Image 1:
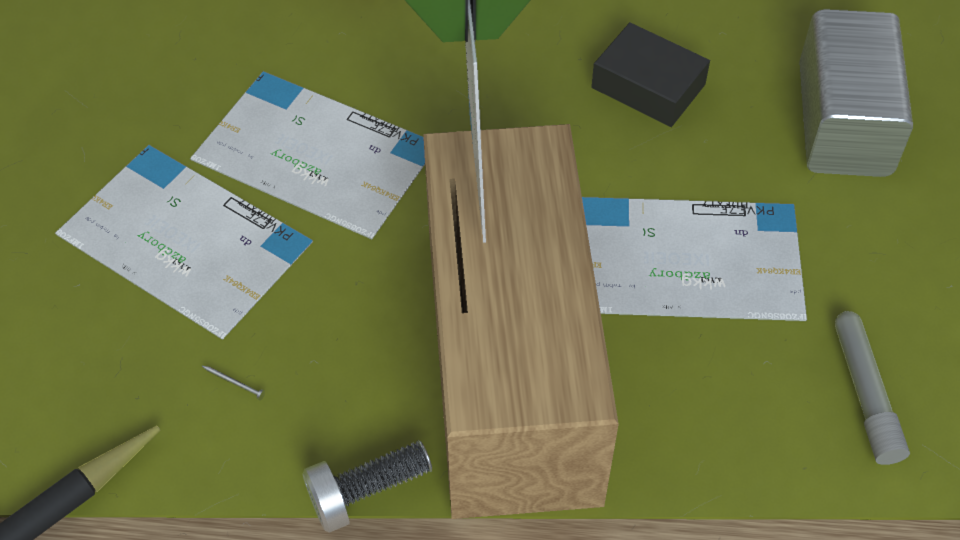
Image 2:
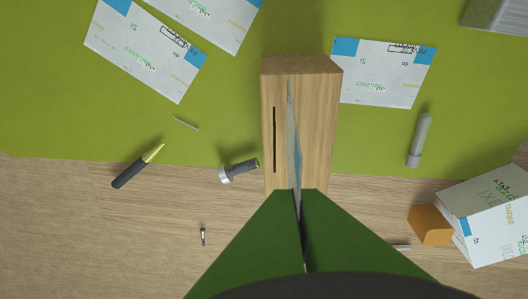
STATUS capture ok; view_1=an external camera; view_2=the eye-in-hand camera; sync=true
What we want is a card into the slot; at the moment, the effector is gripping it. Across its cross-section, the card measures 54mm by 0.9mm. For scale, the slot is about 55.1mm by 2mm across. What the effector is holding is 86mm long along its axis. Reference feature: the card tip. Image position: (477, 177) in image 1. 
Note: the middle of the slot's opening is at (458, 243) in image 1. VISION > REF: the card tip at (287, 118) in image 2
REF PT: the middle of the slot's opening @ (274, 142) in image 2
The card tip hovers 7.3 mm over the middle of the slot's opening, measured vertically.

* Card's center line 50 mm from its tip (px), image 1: (472, 77)
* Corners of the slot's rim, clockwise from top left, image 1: (449, 179), (455, 179), (467, 311), (461, 312)
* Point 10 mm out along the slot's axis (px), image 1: (457, 225)
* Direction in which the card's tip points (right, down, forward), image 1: [0.04, 0.56, 0.83]
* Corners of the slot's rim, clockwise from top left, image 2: (272, 107), (275, 107), (276, 172), (273, 172)
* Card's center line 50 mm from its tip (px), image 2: (291, 163)
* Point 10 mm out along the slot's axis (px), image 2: (274, 149)
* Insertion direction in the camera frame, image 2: [0.01, -0.52, 0.85]
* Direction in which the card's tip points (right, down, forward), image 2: [0.04, -0.53, 0.85]
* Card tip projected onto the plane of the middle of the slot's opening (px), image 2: (286, 114)
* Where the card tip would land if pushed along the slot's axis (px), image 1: (477, 190)
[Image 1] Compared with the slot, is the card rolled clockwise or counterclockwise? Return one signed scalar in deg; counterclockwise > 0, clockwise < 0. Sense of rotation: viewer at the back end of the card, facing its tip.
0
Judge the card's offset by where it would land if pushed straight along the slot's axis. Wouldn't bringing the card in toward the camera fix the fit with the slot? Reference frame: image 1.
Yes
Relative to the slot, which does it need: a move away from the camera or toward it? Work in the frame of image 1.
toward
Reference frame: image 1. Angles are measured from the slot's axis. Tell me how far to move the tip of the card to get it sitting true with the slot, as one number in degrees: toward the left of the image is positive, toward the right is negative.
2°
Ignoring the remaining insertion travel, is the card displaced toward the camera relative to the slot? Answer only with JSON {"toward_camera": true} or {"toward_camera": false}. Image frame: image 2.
{"toward_camera": true}
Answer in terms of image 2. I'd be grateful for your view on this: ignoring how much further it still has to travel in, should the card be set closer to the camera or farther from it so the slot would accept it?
farther
